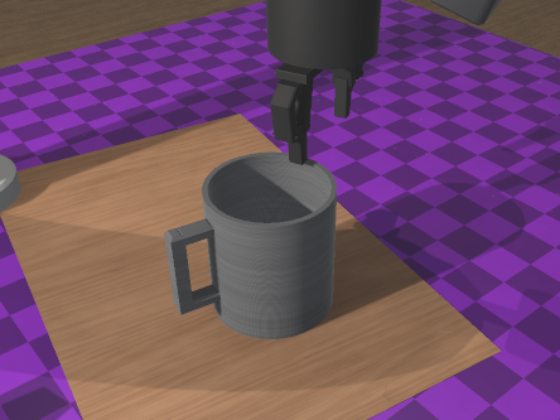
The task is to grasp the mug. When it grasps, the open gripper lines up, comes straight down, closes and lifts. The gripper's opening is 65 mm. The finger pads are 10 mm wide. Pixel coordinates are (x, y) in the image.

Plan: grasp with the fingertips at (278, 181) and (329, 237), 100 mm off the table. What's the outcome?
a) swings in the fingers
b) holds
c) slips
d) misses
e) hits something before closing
d
